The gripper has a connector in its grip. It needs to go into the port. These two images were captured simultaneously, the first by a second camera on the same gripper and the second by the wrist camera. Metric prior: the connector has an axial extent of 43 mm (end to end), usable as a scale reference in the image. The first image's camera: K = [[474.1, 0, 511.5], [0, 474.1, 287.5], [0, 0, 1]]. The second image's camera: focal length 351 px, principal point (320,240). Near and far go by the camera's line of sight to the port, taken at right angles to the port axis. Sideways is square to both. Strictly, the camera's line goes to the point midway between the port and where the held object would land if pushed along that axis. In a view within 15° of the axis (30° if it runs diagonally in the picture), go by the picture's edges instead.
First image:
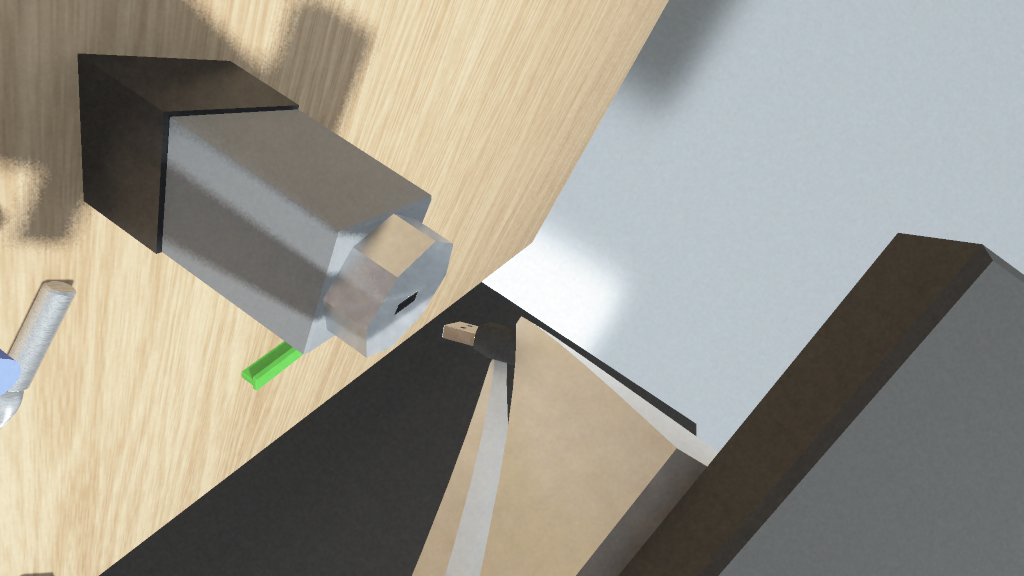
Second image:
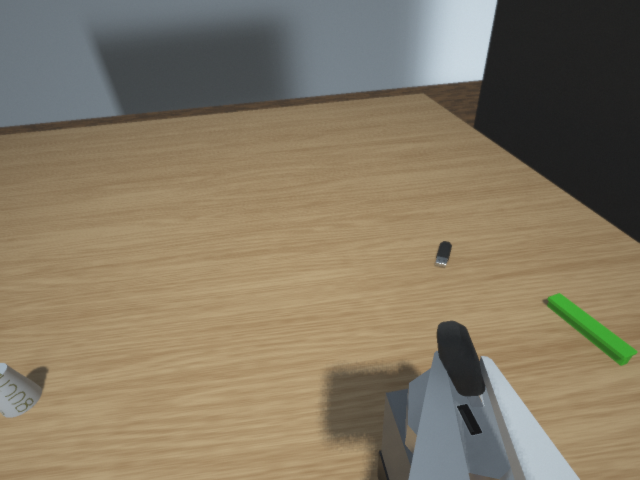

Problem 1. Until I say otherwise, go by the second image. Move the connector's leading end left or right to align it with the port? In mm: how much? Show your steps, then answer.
Tip at (475,391), port at (469,419)
Gap along the axis ≈ 18.1 mm
Pushed straight in, it lands at (467,415)
Its miss has a component of 2.9 px left
Scale that way ≈ 2.77 px/mm
Offset = 2.9 / 2.77 = 1.0 mm
So: Right, 1.0 mm
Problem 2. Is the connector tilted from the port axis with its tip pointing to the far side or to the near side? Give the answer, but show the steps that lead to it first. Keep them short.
Tip at (475,391)
30 mm back along its center line: (458,353)
If it were straight, that would be at (492,342)
The difference has a component of 18.9 px to the near side
At about 2.24 px/mm, that's 18.9 / 2.24 = 8.4 mm
Its back end leans asin(8.4 / 30) = 16° that way, so its tip points to the far side
So: Far side
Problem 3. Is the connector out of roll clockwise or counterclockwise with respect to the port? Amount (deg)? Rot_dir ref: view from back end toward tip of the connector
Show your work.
Across its tip, its midline runs from (469,391) to (481,391)
Matched to the port, that would run from (470,393) to (480,389)
So it's rolled about 20° clockwise
So: Clockwise, 20°
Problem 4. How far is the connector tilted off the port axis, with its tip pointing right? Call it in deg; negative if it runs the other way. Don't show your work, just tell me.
16
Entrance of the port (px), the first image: (406,302)
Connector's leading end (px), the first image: (450,329)
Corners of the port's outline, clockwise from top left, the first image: (398,304), (418,290), (414,300), (394,315)
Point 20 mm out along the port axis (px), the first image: (453,334)
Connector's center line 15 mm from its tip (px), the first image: (490,339)
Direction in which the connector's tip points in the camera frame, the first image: [-0.92, -0.20, 0.32]
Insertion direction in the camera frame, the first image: [-0.83, -0.55, 0.13]
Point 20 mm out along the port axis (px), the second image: (478,392)
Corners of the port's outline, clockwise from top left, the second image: (456,406), (467,403), (482,433), (471,435)
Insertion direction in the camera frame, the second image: [0.07, 0.81, 0.58]
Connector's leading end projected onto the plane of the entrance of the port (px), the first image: (409,300)
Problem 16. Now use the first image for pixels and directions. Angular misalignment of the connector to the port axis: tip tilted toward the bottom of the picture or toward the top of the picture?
Down
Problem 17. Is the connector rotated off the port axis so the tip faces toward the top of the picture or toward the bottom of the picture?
Down
